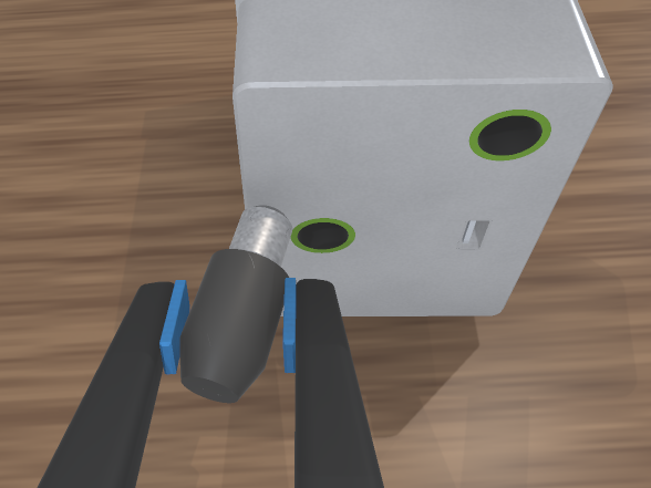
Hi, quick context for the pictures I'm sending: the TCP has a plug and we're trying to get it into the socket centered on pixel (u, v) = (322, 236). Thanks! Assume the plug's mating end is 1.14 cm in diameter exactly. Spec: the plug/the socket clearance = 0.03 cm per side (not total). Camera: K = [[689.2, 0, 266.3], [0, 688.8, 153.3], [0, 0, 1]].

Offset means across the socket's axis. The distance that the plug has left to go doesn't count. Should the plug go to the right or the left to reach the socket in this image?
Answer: The right
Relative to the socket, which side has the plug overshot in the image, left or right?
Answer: Left
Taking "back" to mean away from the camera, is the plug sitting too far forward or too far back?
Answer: too far forward
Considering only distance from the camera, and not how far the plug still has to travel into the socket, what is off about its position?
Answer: It is too close to the camera
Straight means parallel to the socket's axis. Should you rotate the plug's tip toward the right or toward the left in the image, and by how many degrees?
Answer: Toward the left, 15°
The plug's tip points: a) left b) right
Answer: b
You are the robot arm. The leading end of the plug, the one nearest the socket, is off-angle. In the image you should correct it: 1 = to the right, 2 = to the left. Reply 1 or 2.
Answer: 2
